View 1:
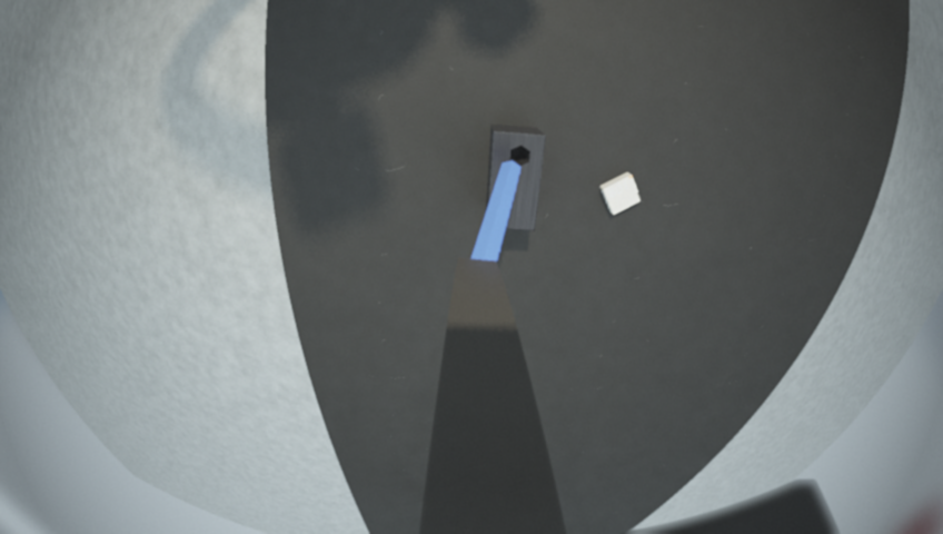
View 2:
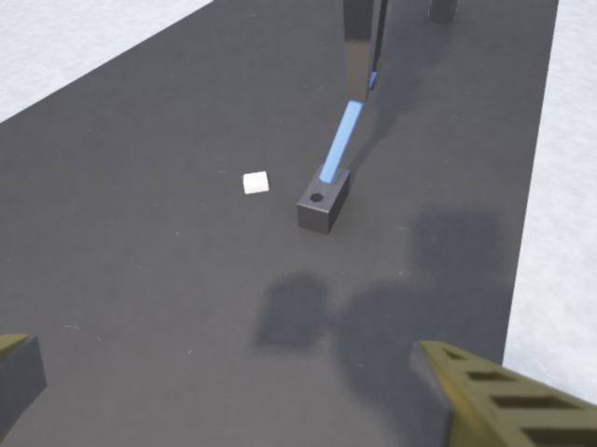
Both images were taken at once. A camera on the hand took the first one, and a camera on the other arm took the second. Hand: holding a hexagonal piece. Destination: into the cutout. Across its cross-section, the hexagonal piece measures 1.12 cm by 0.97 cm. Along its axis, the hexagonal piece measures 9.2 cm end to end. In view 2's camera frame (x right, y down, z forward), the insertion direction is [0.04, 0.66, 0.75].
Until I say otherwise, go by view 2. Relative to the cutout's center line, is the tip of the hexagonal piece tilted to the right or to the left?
left

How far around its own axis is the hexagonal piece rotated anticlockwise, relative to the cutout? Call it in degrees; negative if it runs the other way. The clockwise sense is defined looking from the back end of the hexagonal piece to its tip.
-3

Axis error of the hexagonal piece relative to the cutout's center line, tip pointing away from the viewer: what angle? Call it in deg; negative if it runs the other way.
-16

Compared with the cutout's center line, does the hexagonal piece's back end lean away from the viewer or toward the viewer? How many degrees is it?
away, 16 deg

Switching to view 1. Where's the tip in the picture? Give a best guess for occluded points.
(511, 168)

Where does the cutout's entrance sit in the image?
(520, 155)

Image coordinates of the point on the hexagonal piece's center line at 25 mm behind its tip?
(502, 199)

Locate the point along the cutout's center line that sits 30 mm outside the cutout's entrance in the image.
(527, 169)

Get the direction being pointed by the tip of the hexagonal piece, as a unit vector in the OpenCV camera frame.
[0.25, -0.77, 0.58]

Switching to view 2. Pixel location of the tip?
(325, 179)

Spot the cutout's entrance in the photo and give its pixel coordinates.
(316, 197)

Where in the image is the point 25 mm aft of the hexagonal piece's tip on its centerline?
(336, 153)

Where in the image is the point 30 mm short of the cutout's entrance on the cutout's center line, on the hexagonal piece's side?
(316, 171)

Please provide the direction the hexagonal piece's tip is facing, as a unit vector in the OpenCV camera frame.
[-0.32, 0.80, 0.52]

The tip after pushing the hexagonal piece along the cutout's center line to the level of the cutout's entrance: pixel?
(325, 197)

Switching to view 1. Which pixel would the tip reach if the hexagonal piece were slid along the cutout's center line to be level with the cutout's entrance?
(507, 159)

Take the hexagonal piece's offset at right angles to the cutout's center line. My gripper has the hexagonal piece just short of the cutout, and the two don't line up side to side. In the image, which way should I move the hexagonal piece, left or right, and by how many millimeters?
Right, 7 mm

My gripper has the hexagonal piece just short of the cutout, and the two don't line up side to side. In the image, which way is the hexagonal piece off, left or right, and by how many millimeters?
Left, 7 mm
